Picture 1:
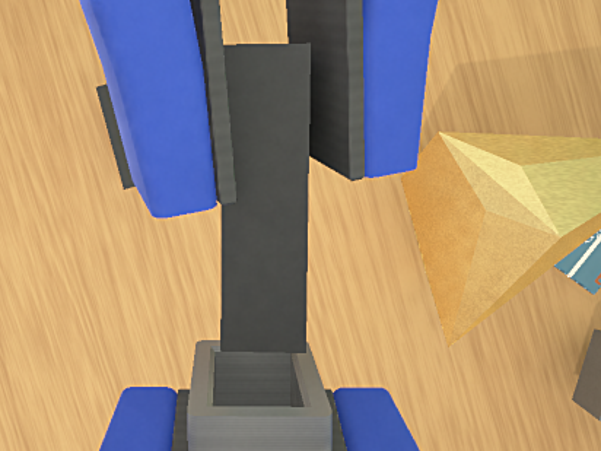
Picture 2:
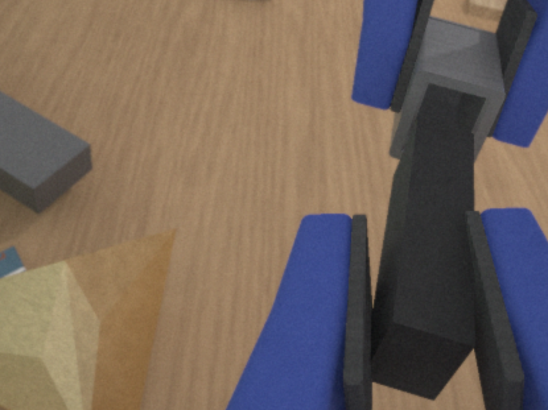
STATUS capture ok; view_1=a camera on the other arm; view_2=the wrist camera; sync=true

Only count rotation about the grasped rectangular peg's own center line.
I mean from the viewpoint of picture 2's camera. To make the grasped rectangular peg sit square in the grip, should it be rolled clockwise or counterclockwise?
Counterclockwise

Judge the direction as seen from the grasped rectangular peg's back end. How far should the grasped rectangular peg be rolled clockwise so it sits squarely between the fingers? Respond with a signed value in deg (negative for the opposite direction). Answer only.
-17
